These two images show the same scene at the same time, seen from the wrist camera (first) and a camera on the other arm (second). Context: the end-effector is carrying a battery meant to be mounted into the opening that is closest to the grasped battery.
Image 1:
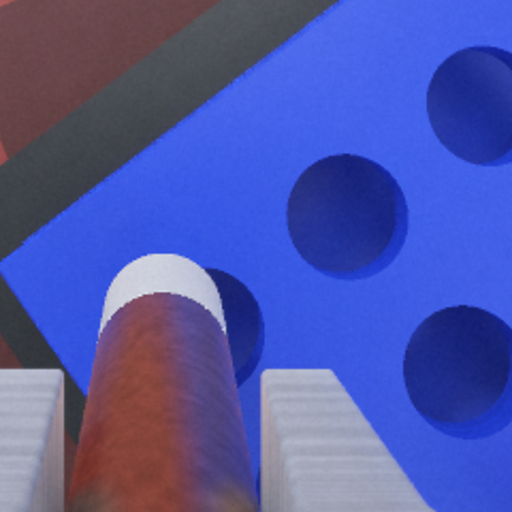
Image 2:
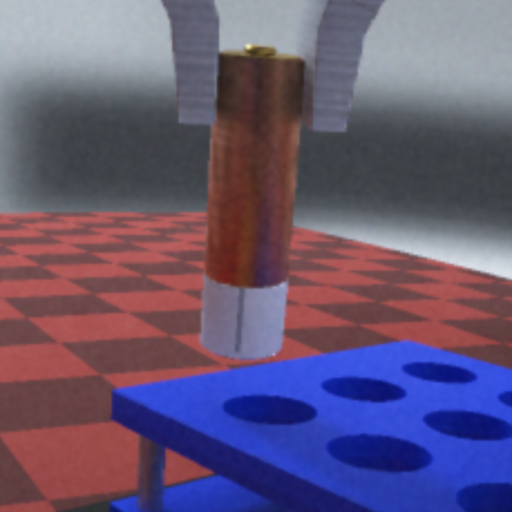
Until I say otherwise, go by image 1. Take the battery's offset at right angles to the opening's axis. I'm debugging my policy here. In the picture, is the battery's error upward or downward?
Upward
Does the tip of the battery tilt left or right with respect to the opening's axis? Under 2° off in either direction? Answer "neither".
neither
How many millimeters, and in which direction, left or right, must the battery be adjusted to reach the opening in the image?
5 mm, right
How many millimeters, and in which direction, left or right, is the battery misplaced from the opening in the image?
5 mm, left
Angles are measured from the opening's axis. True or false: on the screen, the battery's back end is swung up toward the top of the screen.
False
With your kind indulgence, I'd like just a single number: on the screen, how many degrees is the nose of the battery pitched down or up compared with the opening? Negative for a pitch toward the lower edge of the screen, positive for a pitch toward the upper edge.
+9°
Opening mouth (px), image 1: (202, 332)
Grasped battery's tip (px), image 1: (162, 311)
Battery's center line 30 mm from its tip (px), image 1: (162, 451)
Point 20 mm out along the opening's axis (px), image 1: (212, 379)
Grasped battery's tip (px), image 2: (241, 344)
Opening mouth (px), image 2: (270, 409)
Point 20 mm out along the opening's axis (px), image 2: (278, 295)
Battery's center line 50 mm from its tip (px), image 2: (260, 54)
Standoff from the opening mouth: 10 mm
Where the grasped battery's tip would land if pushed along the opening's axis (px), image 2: (237, 399)
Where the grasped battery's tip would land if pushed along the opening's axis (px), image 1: (162, 293)
